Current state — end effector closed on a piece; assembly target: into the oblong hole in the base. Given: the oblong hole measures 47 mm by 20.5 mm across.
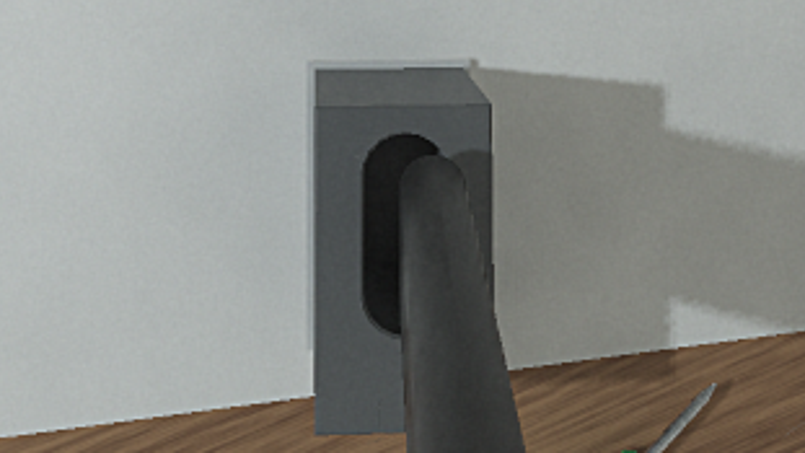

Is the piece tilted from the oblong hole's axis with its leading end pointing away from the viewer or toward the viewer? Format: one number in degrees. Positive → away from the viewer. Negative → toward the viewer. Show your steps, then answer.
Leading end at (432, 245)
50 mm back along its center line: (446, 354)
If it were straight, that would be at (461, 329)
The difference has a component of 19.4 px away from the viewer
At about 5.48 px/mm, that's 19.4 / 5.48 = 3.5 mm
Its rear end leans asin(3.5 / 50) = 4° that way, so its leading end points toward the viewer
=> -4
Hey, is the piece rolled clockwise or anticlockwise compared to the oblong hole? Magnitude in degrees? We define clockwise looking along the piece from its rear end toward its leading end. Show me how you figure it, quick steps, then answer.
Across its leading end, its midline runs from (399, 245) to (466, 245)
Matched to the oblong hole, that would run from (399, 245) to (466, 245)
So it's rolled about 0°
=> 0°
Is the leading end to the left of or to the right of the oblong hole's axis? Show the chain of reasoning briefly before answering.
Leading end at (432, 245), oblong hole at (406, 234)
Gap along the axis ≈ 8.4 mm
Pushed straight in, it lands at (429, 233)
Its miss has a component of 21.6 px to the right
Scale that way ≈ 4.2 px/mm
Offset = 21.6 / 4.2 = 5.1 mm
=> Right
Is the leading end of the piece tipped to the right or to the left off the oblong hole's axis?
Right
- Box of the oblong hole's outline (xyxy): [363, 135, 449, 336]
